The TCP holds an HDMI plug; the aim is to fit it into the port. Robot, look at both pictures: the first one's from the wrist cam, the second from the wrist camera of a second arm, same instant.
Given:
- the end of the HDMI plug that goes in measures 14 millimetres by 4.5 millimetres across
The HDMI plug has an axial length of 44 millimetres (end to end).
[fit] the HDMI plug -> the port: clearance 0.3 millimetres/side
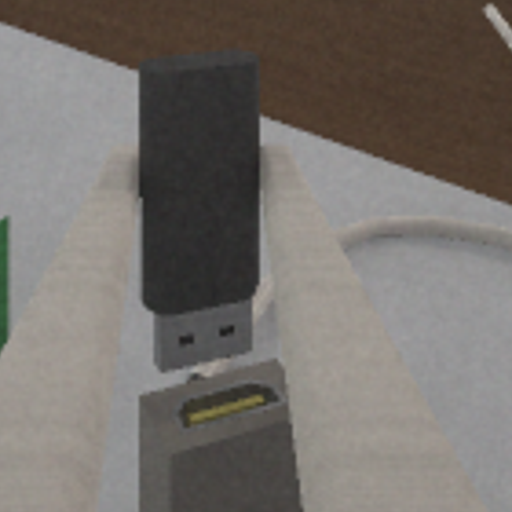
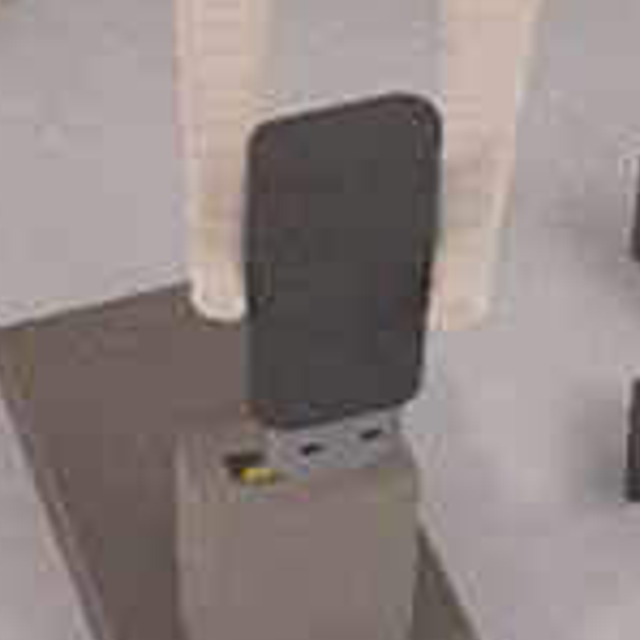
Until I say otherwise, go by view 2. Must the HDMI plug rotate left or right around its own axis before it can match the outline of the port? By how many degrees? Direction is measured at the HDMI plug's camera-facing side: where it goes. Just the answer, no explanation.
right, 1.4 degrees
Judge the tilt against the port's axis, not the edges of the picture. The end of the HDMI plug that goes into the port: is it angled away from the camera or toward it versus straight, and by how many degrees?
Away from the camera, 2.6°
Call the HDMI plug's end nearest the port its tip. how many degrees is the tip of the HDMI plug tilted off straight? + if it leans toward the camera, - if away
-2.6°
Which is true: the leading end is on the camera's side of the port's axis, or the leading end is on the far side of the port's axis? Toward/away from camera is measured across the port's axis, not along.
camera's side
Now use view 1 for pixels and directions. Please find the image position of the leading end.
(201, 355)
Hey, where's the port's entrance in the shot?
(226, 403)
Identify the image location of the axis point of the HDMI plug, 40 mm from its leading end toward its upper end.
(199, 86)
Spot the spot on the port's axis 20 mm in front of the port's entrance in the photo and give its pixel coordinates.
(227, 272)
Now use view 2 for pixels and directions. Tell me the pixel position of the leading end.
(332, 452)
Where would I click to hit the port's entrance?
(297, 457)
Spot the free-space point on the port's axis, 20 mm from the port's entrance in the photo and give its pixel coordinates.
(300, 319)
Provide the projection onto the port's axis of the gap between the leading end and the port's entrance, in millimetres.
5 mm
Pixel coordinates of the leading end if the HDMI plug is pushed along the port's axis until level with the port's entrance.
(331, 485)
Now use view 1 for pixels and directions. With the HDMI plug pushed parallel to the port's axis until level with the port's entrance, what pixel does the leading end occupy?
(201, 386)
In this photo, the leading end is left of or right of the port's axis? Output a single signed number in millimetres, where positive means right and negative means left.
-4
